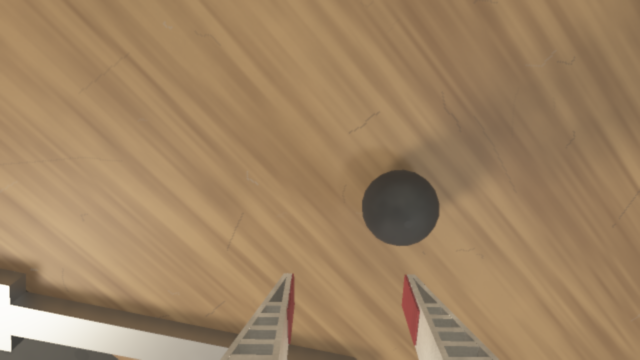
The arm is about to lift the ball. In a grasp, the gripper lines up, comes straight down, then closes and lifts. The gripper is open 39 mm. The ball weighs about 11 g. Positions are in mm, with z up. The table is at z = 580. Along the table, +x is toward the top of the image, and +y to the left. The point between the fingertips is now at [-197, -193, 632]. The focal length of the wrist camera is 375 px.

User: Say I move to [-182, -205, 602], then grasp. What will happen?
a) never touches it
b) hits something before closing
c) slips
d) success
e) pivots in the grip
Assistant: b

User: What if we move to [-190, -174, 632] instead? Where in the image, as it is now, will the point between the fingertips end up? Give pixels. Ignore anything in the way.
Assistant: [294, 272]
